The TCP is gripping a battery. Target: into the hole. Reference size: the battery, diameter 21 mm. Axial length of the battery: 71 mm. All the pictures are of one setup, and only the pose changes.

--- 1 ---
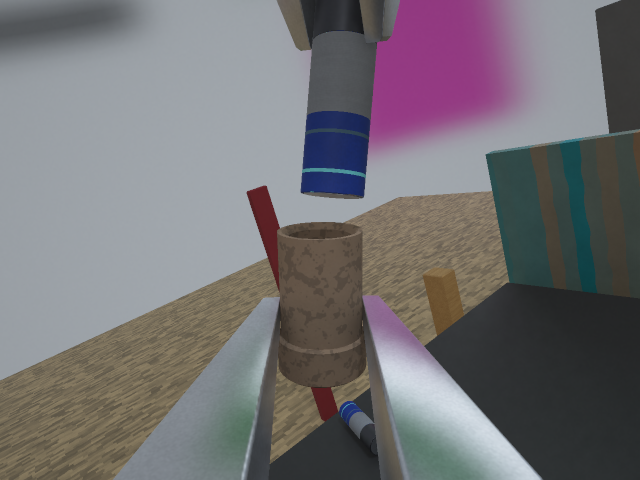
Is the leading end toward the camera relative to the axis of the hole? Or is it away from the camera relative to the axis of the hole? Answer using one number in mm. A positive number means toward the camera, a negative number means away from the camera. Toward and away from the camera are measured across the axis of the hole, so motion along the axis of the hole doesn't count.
-1.2
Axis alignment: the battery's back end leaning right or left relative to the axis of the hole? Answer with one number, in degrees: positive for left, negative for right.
-6
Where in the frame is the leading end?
(332, 196)

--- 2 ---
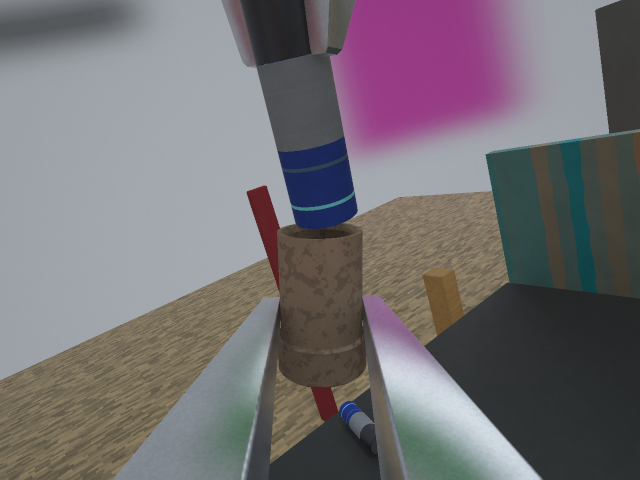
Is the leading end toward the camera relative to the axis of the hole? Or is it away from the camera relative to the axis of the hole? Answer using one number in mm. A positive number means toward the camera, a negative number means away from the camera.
0.8
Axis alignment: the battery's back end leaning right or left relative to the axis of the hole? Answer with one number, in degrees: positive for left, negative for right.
11
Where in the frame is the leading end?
(326, 216)

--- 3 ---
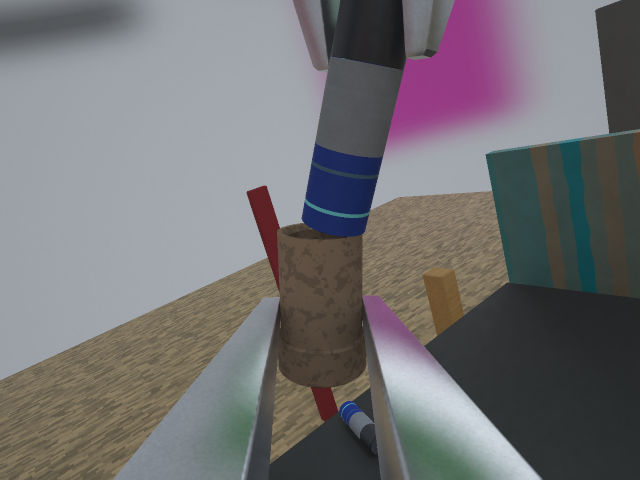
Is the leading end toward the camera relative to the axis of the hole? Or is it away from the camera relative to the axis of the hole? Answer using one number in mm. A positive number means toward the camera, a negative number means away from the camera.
3.4
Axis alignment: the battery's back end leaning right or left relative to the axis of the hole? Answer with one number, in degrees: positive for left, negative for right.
-12
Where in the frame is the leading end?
(333, 224)

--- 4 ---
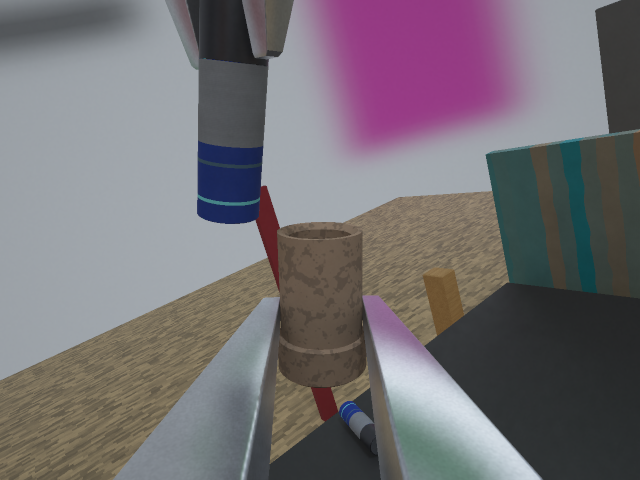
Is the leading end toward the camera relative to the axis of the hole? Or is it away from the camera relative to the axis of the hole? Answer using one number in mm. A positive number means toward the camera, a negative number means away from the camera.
-10.3
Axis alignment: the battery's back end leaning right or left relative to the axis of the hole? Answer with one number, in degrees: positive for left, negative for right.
-7
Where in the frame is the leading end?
(228, 214)

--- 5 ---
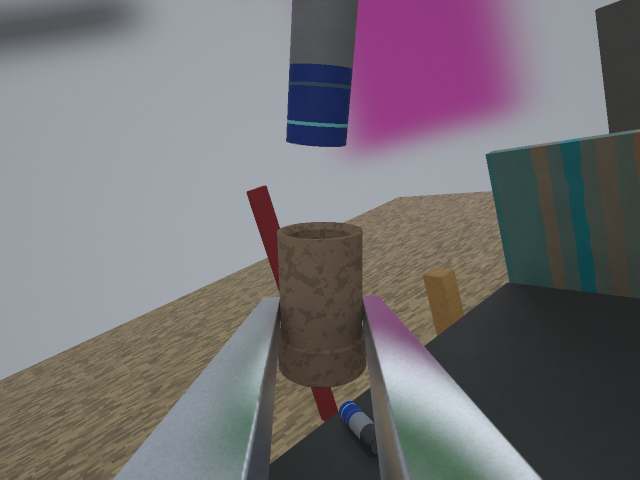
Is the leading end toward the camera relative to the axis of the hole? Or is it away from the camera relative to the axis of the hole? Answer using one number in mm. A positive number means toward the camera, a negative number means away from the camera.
-13.6
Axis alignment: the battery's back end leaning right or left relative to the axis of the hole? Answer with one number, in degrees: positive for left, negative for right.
-5
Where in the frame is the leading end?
(316, 144)

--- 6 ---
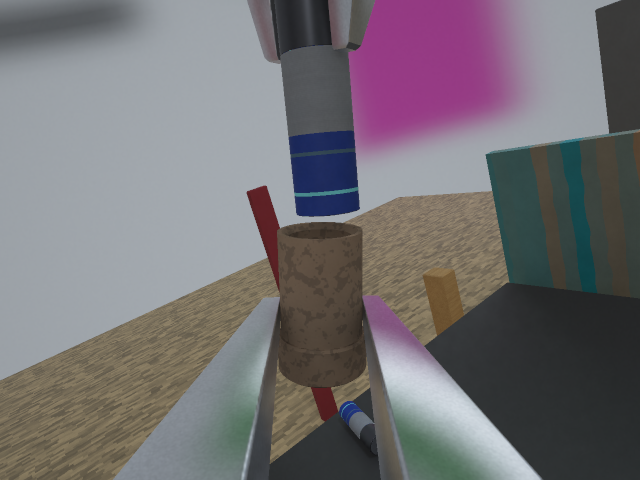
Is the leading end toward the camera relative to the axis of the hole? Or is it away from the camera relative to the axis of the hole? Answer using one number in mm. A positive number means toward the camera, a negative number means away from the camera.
0.3
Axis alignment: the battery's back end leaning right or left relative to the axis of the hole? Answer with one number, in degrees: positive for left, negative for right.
4
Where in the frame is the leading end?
(328, 212)

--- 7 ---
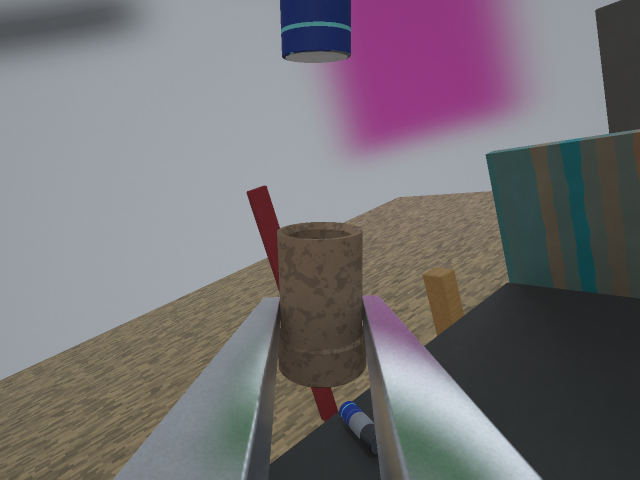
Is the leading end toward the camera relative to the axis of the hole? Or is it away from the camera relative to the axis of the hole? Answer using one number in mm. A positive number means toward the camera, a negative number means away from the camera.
0.0
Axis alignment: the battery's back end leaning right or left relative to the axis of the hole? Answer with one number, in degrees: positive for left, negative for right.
0
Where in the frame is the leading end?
(316, 57)

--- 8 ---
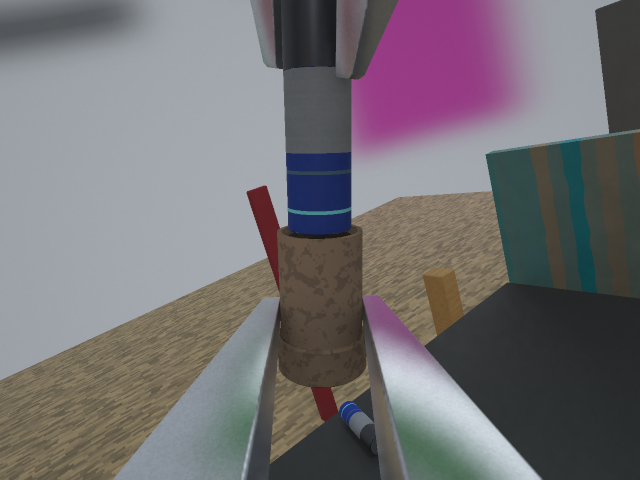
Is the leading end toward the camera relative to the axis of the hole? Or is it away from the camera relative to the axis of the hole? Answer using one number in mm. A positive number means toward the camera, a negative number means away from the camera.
0.0
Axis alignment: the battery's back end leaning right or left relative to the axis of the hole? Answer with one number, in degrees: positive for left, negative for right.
0
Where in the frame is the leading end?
(319, 228)
